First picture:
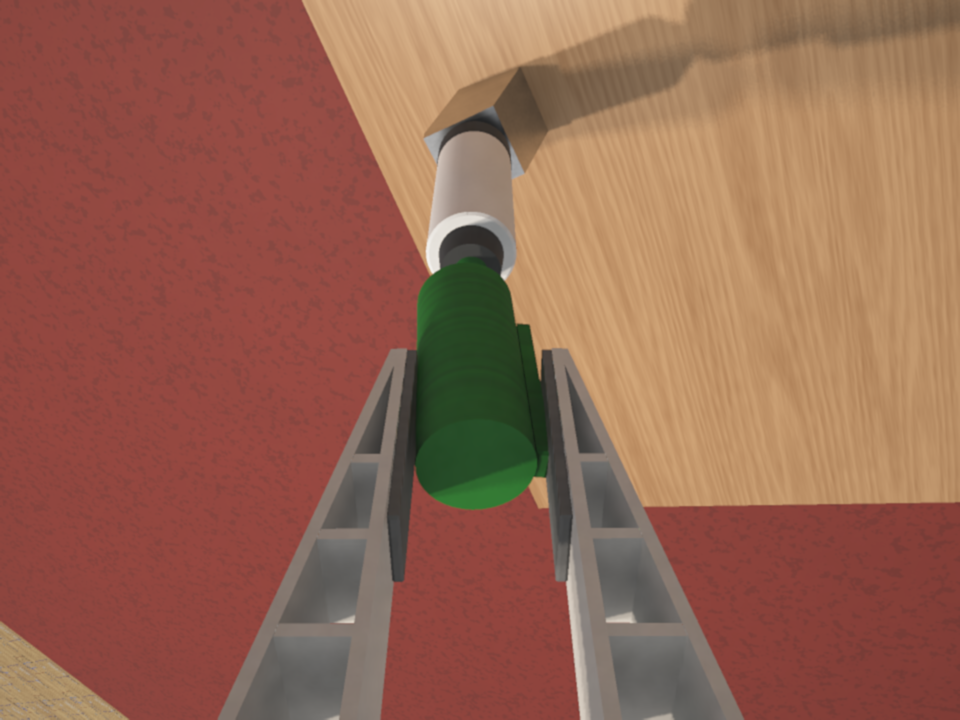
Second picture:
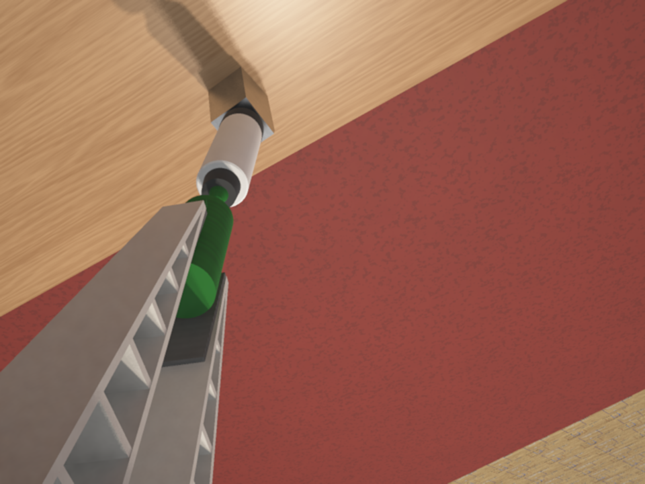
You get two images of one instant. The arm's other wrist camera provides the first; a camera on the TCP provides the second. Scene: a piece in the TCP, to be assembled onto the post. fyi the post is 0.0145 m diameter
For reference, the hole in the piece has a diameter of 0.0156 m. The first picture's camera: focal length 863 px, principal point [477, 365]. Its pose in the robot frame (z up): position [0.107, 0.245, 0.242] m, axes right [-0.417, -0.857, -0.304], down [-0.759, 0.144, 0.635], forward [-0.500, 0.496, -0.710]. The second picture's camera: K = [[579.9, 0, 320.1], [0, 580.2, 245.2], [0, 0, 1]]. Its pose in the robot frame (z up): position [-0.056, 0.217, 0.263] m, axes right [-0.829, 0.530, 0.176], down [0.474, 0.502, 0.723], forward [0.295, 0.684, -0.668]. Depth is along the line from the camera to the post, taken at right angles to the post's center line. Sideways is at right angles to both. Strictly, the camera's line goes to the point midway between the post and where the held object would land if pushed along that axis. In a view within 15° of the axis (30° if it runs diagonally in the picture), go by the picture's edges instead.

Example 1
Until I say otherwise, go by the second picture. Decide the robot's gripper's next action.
Swing the piece's tail end 4.3 degrees to the far side, pivoting on its leading end. Shift the piece 1.0 mm right and 1.7 mm to the near side. Then push it straight on.

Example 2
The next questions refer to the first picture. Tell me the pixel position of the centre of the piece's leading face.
[464, 303]

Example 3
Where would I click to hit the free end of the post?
[470, 283]

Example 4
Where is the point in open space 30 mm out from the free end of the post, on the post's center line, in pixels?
[467, 362]

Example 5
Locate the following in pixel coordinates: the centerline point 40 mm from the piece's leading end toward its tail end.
[474, 436]

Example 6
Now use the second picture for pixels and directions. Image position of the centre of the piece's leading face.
[206, 219]

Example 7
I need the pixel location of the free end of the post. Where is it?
[216, 201]

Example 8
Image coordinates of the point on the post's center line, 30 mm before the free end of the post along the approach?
[200, 243]

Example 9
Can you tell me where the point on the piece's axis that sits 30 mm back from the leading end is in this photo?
[192, 261]

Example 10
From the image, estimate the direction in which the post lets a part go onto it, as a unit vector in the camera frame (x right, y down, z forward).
[0.01, -0.52, 0.85]

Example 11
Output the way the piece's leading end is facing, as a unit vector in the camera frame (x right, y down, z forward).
[-0.03, -0.46, 0.89]

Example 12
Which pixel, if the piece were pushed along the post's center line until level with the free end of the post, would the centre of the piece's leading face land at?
[212, 204]

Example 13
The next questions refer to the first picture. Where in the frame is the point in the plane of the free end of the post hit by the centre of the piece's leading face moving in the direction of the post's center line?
[465, 276]

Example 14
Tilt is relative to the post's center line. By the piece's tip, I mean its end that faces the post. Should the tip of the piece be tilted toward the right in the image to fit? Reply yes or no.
yes

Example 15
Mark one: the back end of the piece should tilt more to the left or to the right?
left
